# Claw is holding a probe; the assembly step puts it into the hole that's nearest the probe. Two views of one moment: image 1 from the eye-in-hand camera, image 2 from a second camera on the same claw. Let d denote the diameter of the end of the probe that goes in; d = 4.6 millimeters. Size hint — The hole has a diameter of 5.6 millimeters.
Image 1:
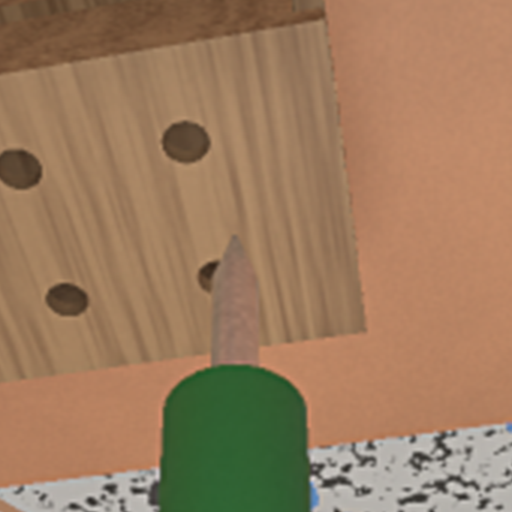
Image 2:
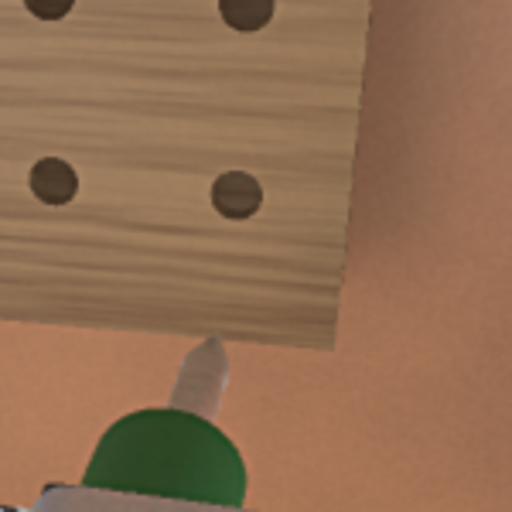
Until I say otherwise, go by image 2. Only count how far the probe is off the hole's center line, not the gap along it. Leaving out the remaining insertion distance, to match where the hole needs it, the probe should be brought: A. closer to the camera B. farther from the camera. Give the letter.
A
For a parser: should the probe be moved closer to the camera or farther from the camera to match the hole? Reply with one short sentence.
It should be moved closer to the camera.
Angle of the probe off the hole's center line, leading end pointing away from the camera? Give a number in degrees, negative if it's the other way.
0
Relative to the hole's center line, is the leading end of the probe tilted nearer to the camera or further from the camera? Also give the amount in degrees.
0°
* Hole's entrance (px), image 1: (185, 142)
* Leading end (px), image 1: (235, 237)
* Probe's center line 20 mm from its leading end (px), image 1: (235, 376)
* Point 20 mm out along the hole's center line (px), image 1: (181, 250)
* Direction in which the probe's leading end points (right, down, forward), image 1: [-0.01, -0.77, 0.64]
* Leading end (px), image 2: (217, 334)
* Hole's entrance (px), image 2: (236, 195)
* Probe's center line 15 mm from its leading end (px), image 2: (190, 413)
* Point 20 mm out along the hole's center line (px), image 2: (211, 278)
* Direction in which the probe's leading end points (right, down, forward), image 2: [0.22, -0.55, 0.81]
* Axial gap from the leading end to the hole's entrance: 20 mm
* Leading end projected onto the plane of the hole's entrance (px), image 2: (241, 246)
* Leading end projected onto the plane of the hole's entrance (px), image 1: (234, 128)
